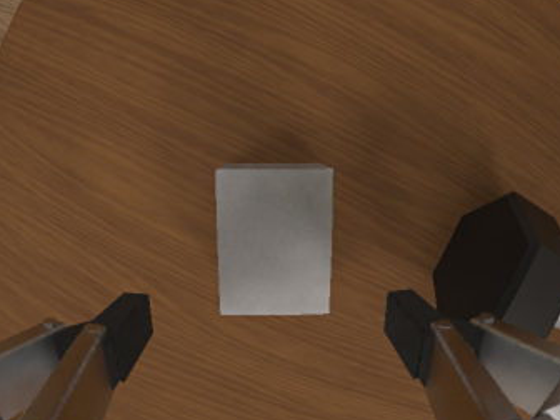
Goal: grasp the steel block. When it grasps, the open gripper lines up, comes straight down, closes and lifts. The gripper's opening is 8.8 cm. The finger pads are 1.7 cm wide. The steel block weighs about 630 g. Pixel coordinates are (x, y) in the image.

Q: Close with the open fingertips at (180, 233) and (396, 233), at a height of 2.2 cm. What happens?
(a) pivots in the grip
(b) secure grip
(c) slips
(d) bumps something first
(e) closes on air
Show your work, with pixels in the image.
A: Way in: clear.
The fingers overlap it by 1.4 cm from their tips.
Width at the pads: 4.1 cm
Once gripped, the pads press on it head-on.
Weight: about 630 g
Center of mass: (273, 234), 0.0 cm horizontally from the middle of where it's gripped
The pads can hold that.
Answer: b
